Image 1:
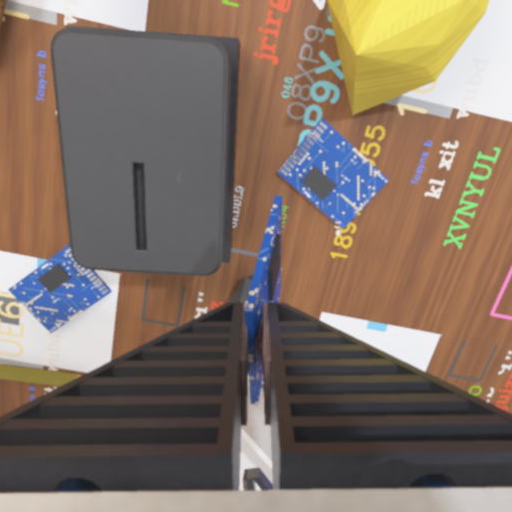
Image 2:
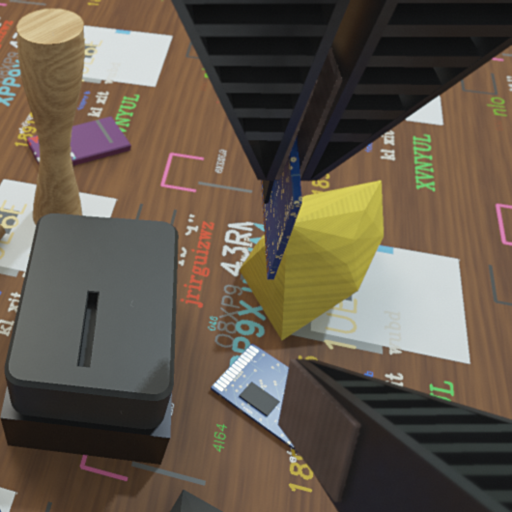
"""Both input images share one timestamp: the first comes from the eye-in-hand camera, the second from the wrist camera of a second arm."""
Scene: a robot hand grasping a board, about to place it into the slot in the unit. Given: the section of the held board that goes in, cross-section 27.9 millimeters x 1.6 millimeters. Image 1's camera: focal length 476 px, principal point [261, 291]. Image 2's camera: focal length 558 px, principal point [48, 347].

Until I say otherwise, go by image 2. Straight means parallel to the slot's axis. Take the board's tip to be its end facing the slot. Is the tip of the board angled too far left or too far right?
Too far right
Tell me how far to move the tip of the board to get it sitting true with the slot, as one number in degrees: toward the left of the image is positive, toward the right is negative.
7°
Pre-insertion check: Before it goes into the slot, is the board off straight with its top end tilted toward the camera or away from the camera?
Its top end is tilted 20° toward the camera.
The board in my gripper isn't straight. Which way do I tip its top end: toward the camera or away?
Away from the camera.
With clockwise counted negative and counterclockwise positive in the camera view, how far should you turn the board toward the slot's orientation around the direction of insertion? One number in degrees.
-4°
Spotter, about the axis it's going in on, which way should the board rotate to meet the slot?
Clockwise
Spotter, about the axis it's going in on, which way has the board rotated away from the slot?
Counterclockwise
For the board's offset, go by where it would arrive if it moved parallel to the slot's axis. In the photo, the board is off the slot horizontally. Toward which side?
The right side
